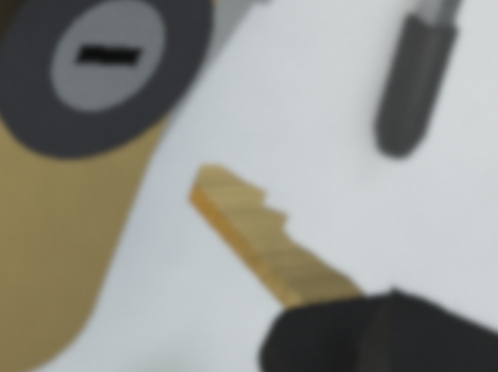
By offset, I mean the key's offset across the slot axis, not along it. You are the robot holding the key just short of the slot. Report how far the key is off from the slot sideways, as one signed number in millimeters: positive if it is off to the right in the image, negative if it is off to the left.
-0.8 mm

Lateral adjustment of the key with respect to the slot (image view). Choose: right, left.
Right
